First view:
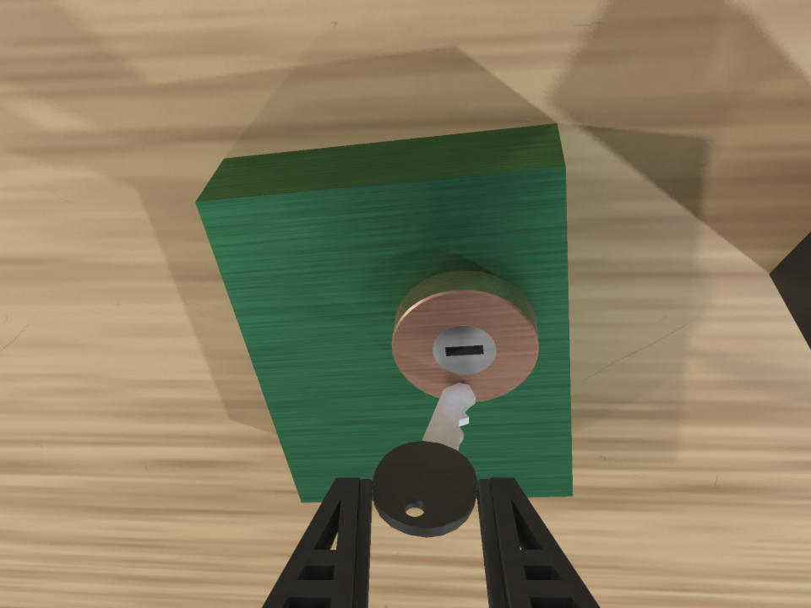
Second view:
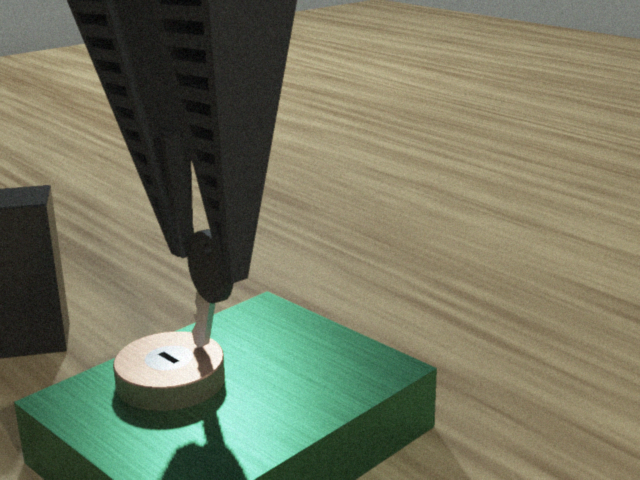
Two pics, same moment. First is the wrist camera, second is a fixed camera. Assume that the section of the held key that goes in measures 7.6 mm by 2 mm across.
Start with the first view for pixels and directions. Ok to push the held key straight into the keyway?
Not yet. Tilt the held key's rear end 14 deg right and 3 deg to the near side, pivoting on its tip. Turn it 9 deg counterclockwise, as seen from its rear end. Shift the held key 10 mm to the near side. Then guide it straight in.
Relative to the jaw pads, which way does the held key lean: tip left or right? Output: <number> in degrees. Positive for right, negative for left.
20
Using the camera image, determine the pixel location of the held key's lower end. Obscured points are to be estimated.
x=463, y=386
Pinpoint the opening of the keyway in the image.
x=464, y=350
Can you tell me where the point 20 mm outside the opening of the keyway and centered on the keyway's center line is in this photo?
x=462, y=417
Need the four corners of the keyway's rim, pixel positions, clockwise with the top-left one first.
x=444, y=347, x=482, y=344, x=484, y=354, x=446, y=356
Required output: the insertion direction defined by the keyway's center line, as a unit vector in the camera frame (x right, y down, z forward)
[0.09, -0.59, 0.80]
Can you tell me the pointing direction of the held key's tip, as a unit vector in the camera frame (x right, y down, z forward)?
[0.33, -0.61, 0.72]
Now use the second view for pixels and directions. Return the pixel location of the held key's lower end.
x=198, y=344
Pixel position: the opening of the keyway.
x=168, y=357
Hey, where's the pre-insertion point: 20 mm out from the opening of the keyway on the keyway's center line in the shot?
x=163, y=294
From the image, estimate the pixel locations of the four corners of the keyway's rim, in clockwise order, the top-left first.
x=156, y=354, x=163, y=351, x=181, y=361, x=173, y=364
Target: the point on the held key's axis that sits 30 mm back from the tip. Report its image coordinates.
x=210, y=260
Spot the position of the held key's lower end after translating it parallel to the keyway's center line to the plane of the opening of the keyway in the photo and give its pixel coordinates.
x=198, y=346
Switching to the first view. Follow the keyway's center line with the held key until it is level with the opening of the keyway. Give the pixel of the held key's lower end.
x=463, y=385
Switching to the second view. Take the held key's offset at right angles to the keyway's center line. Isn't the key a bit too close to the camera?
No
